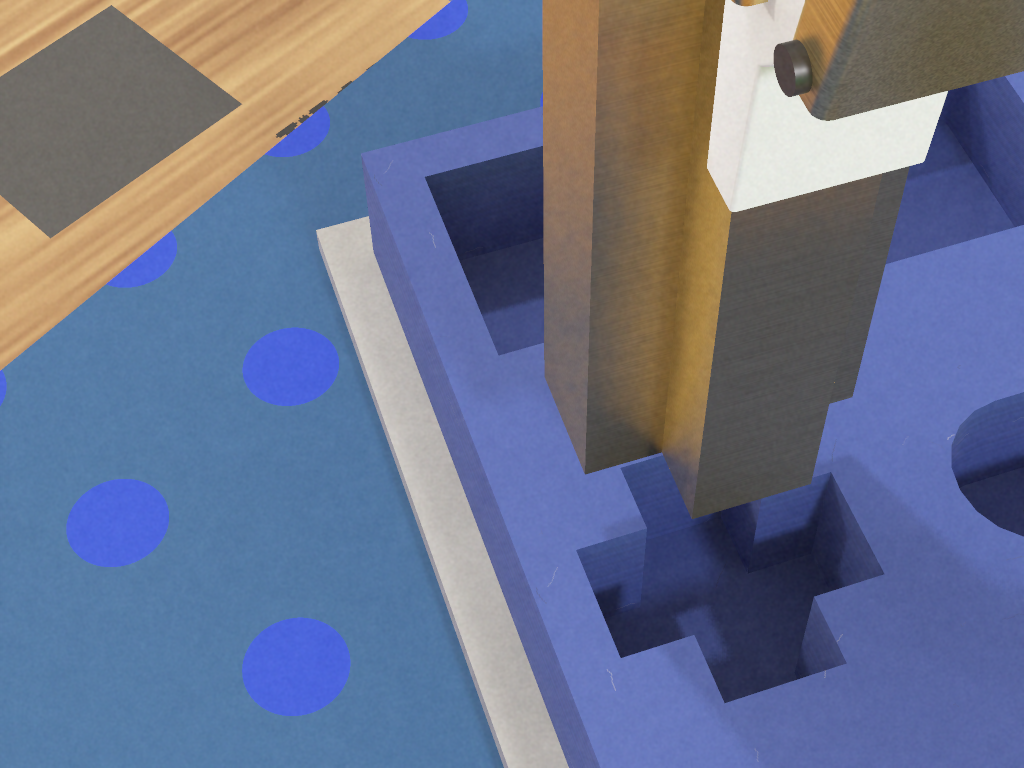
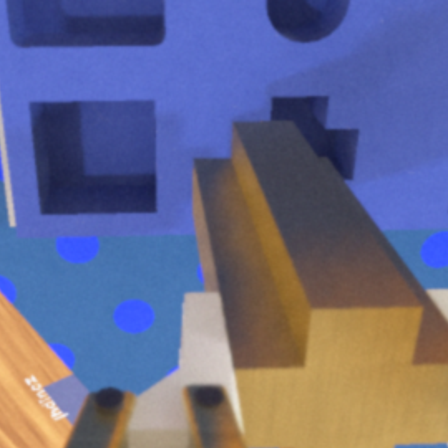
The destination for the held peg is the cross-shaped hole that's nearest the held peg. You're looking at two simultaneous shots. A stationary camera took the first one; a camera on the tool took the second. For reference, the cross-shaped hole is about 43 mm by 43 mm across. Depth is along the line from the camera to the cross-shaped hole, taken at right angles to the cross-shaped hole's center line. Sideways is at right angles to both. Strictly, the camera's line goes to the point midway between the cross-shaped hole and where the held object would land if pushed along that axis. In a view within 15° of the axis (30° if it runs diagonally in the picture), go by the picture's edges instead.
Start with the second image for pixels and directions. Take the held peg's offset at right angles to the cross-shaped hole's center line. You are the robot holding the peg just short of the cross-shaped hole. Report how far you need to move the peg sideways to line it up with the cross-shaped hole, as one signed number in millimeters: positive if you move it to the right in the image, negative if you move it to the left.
+15 mm
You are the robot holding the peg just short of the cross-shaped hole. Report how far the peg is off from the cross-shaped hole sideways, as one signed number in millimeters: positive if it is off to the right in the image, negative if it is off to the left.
-15 mm
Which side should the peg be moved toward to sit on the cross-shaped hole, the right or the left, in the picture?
right
